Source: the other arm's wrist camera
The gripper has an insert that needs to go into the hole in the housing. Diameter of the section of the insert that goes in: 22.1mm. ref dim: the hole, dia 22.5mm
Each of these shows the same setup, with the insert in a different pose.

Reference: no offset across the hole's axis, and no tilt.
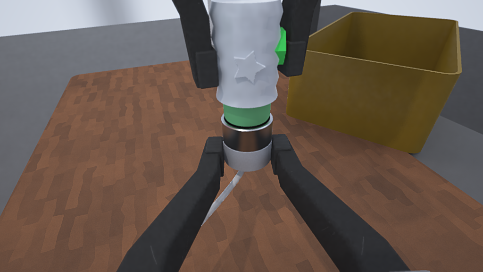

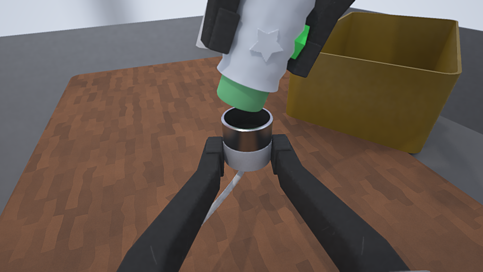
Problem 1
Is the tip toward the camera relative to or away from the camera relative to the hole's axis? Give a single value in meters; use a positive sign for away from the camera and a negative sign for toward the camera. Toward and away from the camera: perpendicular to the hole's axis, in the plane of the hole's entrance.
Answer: -0.0024
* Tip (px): [239, 100]
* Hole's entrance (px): [246, 116]
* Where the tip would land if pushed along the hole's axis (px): [240, 119]
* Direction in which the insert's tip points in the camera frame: [-0.33, 0.83, 0.44]

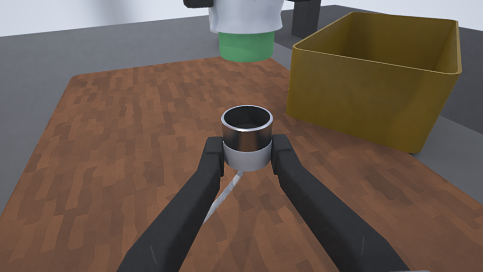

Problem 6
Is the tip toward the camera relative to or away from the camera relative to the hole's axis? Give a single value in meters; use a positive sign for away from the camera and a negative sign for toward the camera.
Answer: 0.0000
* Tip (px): [246, 54]
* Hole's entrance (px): [246, 116]
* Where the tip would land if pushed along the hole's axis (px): [247, 116]
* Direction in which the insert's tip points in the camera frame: [0.02, 0.83, 0.55]

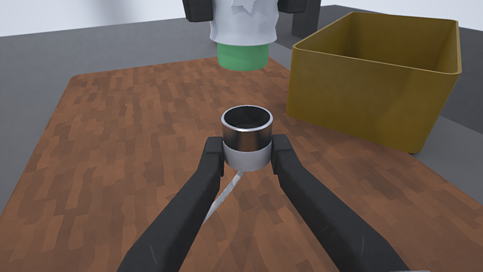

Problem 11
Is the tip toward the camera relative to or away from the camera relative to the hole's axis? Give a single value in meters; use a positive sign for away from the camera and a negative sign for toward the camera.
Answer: +0.0052
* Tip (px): [242, 62]
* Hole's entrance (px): [246, 116]
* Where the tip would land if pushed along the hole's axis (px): [243, 111]
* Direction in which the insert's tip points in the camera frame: [-0.01, 0.83, 0.56]

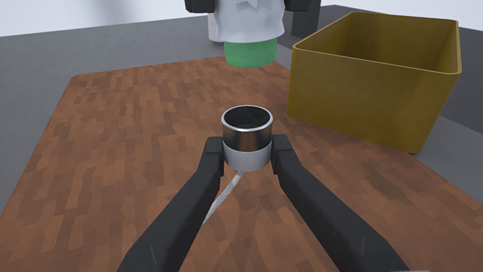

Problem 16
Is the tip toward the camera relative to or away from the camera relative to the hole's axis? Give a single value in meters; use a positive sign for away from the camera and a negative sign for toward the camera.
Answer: +0.0038
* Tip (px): [251, 58]
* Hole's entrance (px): [246, 116]
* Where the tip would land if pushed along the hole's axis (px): [251, 112]
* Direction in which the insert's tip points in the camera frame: [0.07, 0.80, 0.59]

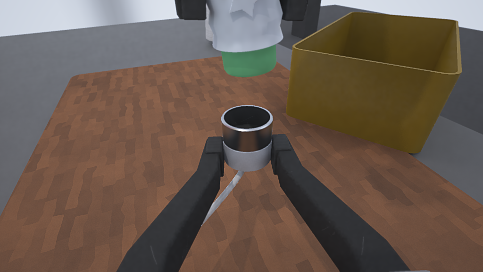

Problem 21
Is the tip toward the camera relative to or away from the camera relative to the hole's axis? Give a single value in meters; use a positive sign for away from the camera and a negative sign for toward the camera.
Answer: -0.0013
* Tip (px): [250, 66]
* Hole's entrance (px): [246, 116]
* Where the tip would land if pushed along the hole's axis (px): [250, 117]
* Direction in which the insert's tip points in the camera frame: [0.12, 0.80, 0.59]

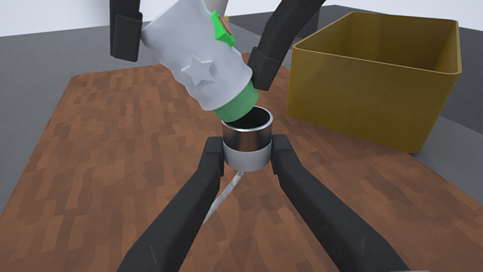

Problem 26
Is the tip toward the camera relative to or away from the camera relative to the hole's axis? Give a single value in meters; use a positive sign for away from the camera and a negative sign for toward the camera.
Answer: +0.0001
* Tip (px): [239, 105]
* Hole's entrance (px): [246, 116]
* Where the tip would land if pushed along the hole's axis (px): [239, 116]
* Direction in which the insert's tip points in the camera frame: [0.56, 0.64, 0.52]

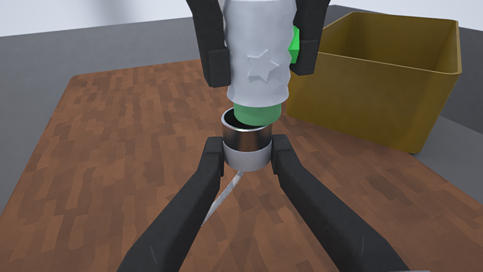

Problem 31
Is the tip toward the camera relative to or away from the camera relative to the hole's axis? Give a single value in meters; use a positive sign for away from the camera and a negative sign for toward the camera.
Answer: -0.0003
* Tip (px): [257, 114]
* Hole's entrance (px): [246, 116]
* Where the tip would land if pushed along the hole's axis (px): [257, 116]
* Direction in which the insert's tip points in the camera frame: [0.02, 0.83, 0.56]
